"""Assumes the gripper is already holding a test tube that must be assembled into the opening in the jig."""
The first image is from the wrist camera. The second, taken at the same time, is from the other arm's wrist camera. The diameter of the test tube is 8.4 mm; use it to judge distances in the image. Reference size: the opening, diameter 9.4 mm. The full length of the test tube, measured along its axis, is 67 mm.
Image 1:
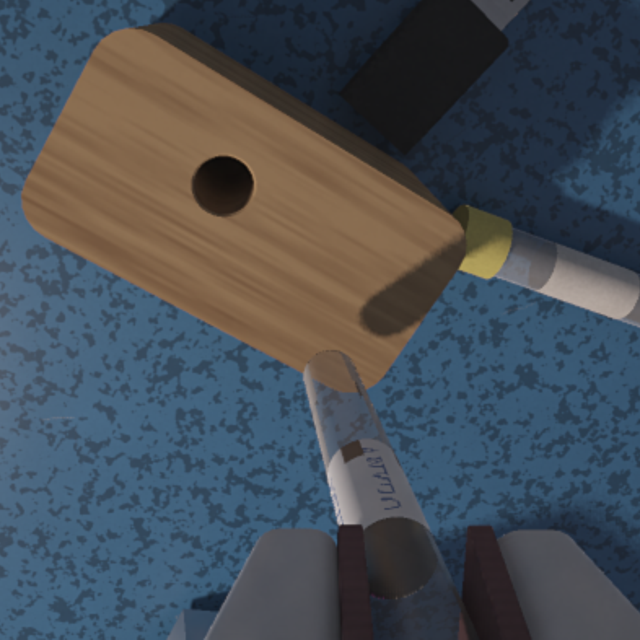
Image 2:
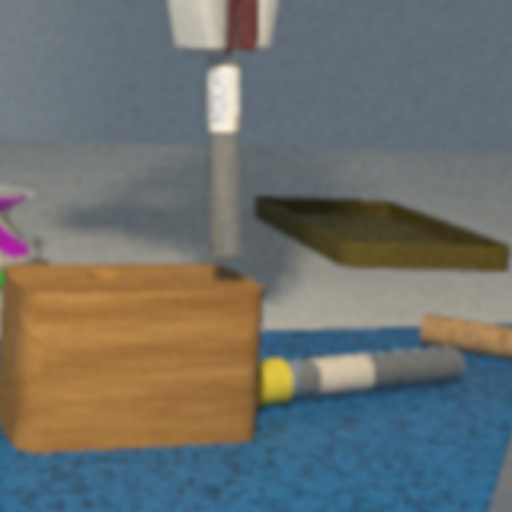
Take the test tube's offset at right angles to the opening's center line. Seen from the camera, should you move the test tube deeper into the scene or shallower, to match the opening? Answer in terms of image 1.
Shallower

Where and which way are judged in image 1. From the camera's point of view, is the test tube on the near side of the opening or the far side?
The far side.

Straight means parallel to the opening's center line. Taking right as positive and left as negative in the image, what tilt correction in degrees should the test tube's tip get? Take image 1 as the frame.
2°

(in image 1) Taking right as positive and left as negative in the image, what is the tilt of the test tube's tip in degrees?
-2°

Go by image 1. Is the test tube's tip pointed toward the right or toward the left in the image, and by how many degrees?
Toward the left, 2°

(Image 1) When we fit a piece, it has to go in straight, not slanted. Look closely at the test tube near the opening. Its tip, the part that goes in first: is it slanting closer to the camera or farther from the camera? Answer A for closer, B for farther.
B

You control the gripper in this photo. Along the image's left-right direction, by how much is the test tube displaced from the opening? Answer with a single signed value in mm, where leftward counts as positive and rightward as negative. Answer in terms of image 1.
-14.4 mm

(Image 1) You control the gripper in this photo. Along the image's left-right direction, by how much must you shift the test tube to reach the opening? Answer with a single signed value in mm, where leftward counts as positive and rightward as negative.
+14.4 mm

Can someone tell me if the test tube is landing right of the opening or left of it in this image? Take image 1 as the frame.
It's landing right of it.
